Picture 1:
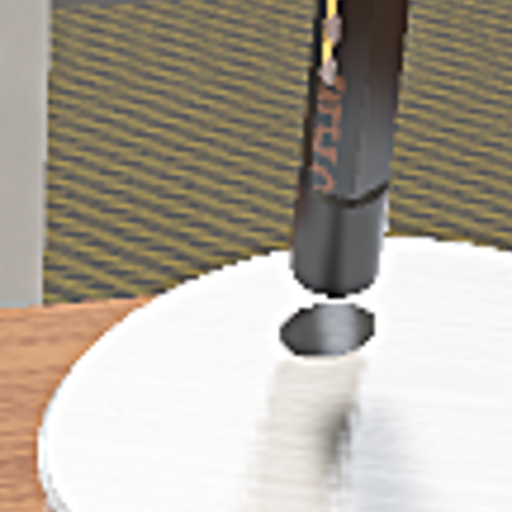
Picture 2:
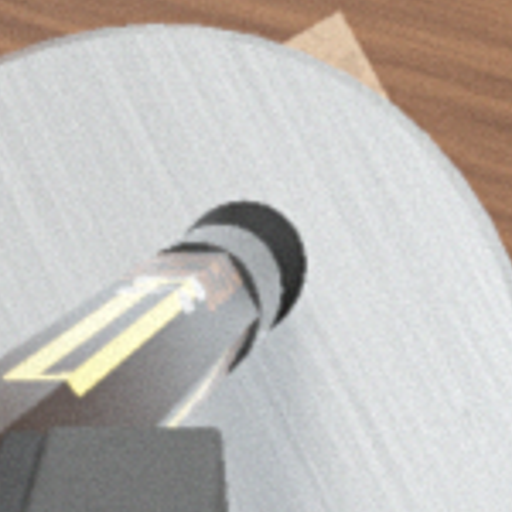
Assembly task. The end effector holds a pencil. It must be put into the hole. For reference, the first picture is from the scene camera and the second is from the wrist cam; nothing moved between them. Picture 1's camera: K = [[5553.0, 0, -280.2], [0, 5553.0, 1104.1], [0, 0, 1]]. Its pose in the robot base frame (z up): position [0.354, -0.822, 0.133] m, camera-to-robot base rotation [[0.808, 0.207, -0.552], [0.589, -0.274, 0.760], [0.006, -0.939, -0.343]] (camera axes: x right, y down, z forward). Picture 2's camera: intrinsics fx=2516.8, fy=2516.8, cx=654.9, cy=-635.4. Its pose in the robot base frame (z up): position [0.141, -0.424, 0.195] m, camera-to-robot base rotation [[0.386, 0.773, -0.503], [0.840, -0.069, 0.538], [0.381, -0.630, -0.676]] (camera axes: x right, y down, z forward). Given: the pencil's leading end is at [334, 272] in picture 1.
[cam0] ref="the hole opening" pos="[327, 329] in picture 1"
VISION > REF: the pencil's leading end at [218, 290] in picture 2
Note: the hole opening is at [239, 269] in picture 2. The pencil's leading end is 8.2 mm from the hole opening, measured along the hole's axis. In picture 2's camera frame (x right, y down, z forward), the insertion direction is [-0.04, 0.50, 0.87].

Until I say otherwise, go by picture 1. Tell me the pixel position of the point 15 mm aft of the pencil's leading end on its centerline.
[345, 160]
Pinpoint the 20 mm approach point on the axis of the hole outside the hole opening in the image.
[306, 155]
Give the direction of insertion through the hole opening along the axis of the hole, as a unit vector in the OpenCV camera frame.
[0.17, 0.74, 0.65]
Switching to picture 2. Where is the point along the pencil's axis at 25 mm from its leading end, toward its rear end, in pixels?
[164, 338]
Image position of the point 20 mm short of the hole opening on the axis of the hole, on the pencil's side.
[208, 213]
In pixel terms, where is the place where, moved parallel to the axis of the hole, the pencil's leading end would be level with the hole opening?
[230, 310]
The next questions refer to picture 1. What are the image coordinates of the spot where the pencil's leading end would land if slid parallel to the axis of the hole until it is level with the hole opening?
[342, 342]
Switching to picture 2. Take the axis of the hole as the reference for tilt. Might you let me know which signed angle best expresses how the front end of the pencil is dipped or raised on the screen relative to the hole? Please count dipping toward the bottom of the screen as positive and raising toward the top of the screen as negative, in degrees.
-15.8°
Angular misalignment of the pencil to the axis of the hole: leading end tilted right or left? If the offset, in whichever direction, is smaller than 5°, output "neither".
neither
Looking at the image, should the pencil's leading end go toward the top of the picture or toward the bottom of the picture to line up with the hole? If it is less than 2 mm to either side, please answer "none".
Up
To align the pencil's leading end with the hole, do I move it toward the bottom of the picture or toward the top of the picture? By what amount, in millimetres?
3 mm up
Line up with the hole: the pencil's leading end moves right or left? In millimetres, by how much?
0 mm
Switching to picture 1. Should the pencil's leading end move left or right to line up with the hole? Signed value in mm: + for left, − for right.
+1
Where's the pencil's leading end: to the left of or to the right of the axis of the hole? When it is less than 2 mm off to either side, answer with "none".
none
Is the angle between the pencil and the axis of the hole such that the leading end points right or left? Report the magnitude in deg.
8.9° left
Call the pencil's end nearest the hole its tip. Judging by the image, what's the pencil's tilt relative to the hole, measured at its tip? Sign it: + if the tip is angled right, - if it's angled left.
-8.9°
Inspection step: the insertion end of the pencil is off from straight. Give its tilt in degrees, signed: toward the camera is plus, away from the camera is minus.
-13.2°
